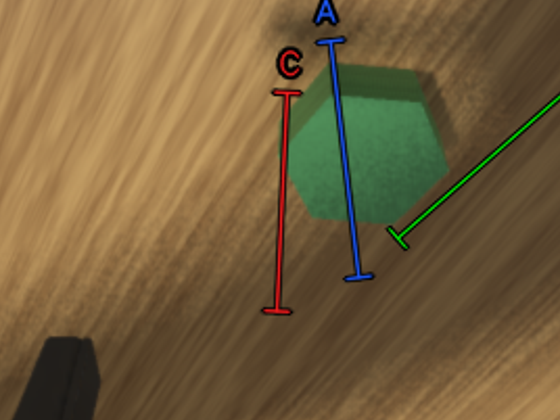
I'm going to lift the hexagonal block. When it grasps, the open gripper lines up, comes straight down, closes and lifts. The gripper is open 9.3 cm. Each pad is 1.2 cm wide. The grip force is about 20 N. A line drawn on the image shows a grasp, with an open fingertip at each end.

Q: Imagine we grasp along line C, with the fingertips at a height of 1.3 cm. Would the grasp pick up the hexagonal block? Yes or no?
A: No
